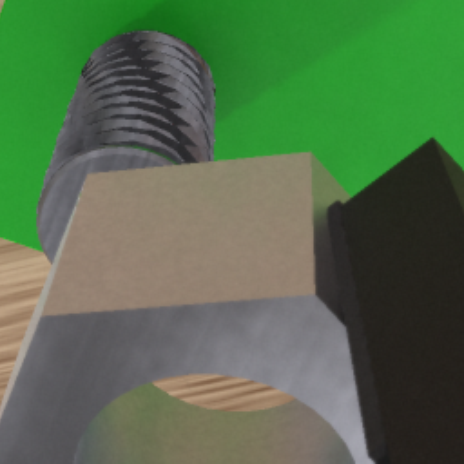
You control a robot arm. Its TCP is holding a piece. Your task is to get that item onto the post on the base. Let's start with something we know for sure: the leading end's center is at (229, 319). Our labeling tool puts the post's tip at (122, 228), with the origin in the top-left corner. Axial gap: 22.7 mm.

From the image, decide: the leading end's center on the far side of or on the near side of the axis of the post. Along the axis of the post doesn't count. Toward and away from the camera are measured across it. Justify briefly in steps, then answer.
Leading end at (229, 319), post at (122, 228)
Gap along the axis ≈ 22.7 mm
Pushed straight on, it lands at (228, 183)
Its miss has a component of 54.8 px to the near side
Scale that way ≈ 8.15 px/mm
Offset = 54.8 / 8.15 = 6.7 mm
=> near side
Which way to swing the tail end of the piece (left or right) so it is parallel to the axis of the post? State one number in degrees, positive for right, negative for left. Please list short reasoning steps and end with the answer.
Leading end at (229, 319)
10 mm back along its center line: (221, 410)
If it were straight, that would be at (229, 403)
The difference has a component of 6.8 px left
At about 12.95 px/mm, that's 6.8 / 12.95 = 0.5 mm
Its tail end leans asin(0.5 / 10) = 3° that way, so its leading end points right
=> 3
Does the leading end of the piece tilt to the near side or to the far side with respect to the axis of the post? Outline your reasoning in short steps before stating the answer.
Leading end at (229, 319)
10 mm back along its center line: (221, 410)
If it were straight, that would be at (229, 403)
The difference has a component of 8.7 px to the far side
At about 10.83 px/mm, that's 8.7 / 10.83 = 0.8 mm
Its tail end leans asin(0.8 / 10) = 5° that way, so its leading end points to the near side
=> near side
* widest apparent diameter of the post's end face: 164 px
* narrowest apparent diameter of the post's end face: 144 px
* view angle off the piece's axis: 41°
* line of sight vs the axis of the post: 33°
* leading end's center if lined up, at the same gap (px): (96, 372)
